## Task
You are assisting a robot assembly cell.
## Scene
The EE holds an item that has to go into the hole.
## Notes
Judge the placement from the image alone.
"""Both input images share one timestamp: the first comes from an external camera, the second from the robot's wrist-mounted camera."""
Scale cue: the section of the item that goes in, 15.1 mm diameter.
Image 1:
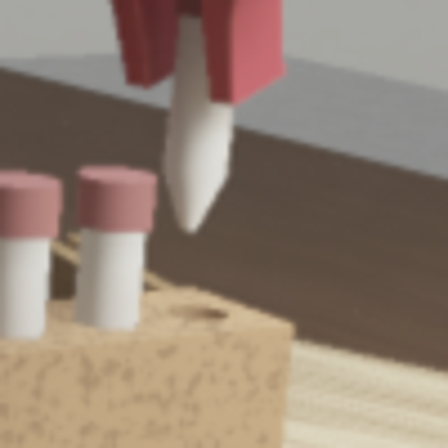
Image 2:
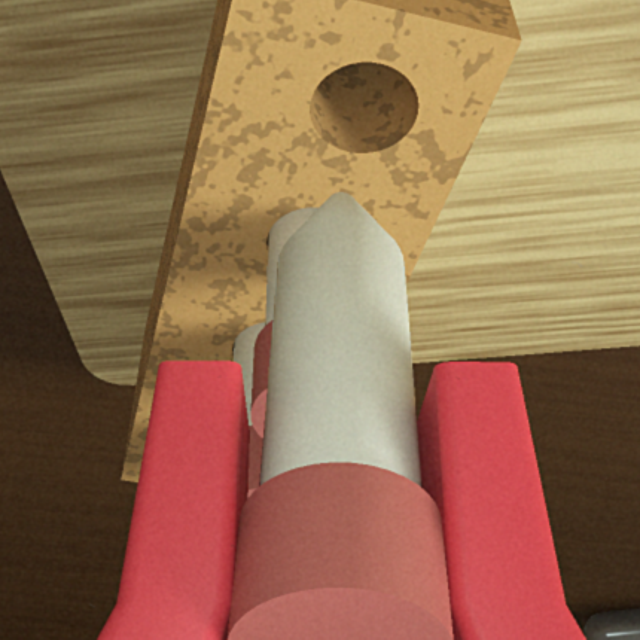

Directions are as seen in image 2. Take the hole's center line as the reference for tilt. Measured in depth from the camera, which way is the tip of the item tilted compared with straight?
Away from the camera

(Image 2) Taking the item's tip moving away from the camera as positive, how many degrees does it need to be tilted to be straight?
-5°

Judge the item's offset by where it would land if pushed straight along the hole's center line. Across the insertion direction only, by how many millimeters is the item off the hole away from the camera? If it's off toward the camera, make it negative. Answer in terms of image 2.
+0.6 mm

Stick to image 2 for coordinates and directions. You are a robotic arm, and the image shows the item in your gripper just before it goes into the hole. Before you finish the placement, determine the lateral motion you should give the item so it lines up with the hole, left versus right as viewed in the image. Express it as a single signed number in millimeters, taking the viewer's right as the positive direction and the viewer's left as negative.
+3.9 mm

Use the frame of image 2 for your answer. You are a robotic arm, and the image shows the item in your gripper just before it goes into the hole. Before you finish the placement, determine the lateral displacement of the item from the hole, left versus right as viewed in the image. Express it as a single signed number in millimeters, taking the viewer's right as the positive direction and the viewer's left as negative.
-3.9 mm
